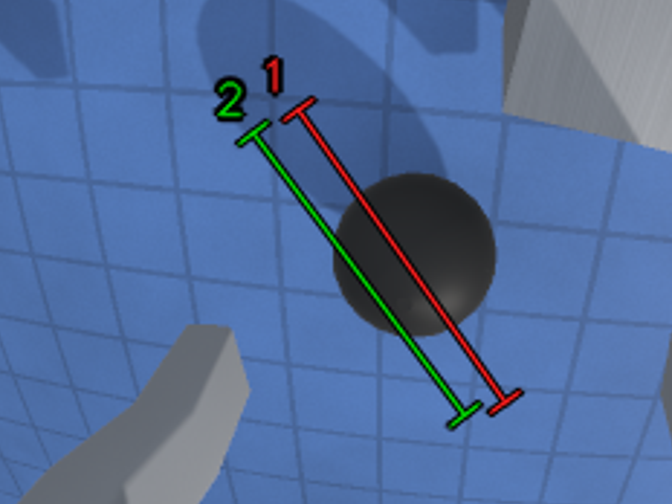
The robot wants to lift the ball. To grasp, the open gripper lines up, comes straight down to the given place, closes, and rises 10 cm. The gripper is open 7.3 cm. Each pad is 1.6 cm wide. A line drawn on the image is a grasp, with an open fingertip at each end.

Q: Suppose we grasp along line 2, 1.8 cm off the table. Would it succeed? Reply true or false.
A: true
